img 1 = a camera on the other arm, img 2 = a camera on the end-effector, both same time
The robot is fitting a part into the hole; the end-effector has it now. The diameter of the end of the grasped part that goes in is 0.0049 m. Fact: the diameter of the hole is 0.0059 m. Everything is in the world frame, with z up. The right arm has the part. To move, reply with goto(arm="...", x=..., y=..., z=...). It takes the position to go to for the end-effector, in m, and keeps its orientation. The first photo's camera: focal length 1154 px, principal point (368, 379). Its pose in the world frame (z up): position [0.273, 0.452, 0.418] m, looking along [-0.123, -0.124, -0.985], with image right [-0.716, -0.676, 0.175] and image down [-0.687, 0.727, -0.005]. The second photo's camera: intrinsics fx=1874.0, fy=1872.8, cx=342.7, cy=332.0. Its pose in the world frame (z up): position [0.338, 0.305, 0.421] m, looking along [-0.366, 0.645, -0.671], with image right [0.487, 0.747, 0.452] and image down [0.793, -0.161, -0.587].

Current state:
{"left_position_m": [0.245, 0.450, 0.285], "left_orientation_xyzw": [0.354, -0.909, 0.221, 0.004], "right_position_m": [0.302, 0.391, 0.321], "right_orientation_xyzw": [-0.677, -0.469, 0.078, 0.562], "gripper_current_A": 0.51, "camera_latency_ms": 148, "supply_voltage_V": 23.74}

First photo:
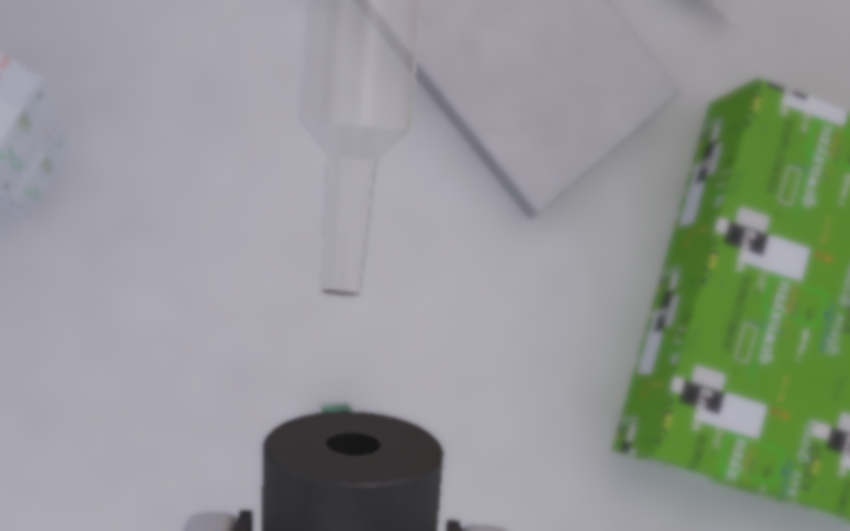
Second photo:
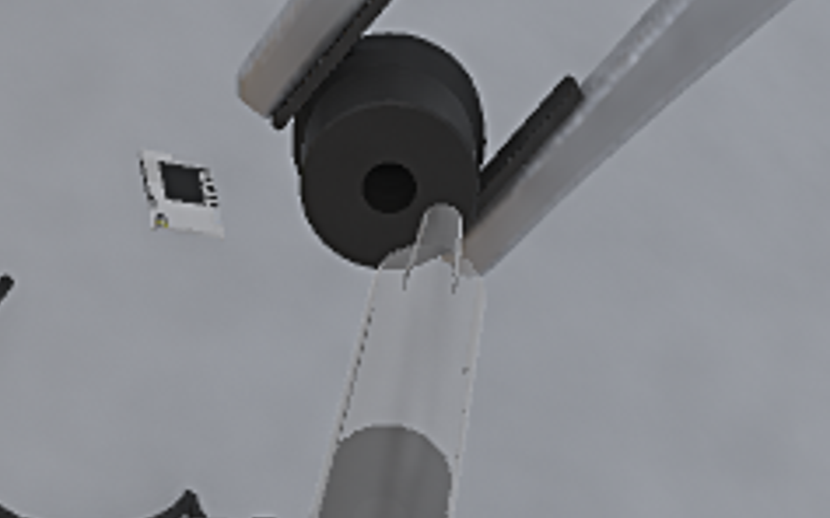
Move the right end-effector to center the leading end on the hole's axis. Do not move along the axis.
goto(arm="right", x=0.301, y=0.388, z=0.316)
